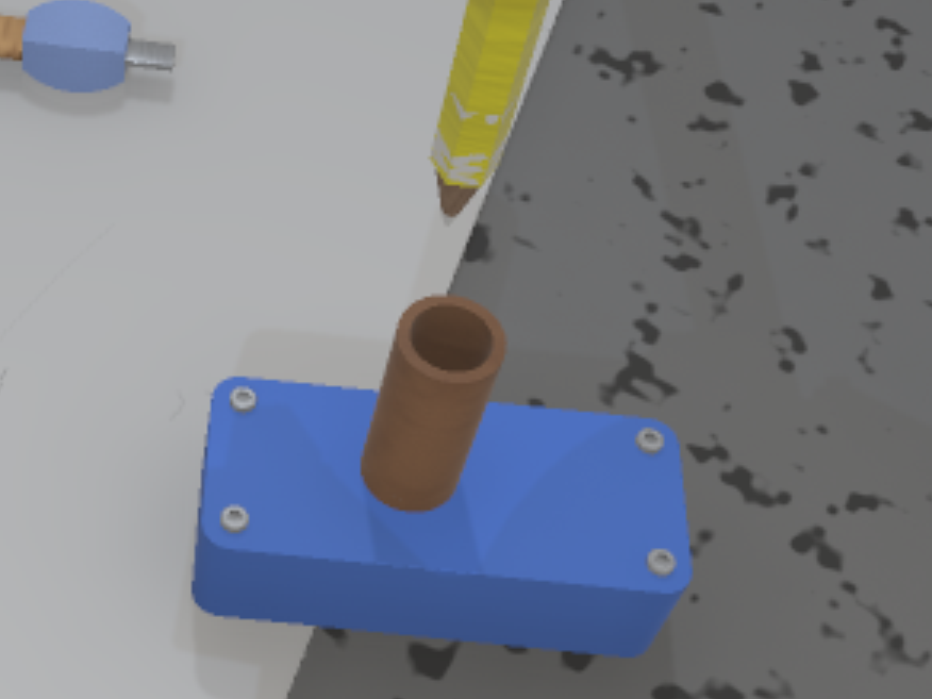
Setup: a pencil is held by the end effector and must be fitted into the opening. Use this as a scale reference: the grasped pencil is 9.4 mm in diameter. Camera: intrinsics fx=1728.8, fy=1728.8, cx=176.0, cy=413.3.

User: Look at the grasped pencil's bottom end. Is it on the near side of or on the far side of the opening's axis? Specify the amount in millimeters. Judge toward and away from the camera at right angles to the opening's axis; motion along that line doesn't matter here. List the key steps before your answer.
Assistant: Leading end at [446, 223], opening at [451, 338]
Gap along the axis ≈ 24.6 mm
Pushed straight in, it lands at [416, 327]
Its miss has a component of 0.8 px to the far side
Scale that way ≈ 5.02 px/mm
Offset = 0.8 / 5.02 = 0.2 mm
=> 0.2 mm to the far side

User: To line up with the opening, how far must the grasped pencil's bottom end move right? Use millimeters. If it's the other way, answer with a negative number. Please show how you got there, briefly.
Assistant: Leading end at [446, 223], opening at [451, 338]
Gap along the axis ≈ 24.6 mm
Pushed straight in, it lands at [416, 327]
Its miss has a component of 36.6 px left
Scale that way ≈ 6.49 px/mm
Offset = 36.6 / 6.49 = 5.6 mm
=> 5.6

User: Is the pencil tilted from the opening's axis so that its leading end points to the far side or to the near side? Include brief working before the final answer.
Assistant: If it were straight, the pencil would be seen about 43° from end-on
It's seen about 32° from end-on
Its tail end leans 43 - 32 = 11° to the near side, so its leading end points to the far side
=> far side
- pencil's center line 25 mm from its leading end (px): [474, 124]
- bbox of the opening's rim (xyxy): [410, 304, 493, 372]
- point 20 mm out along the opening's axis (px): [478, 255]
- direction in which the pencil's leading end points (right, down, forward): [0.00, 0.42, 0.91]
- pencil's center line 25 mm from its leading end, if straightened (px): [483, 98]
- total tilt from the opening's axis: 11°
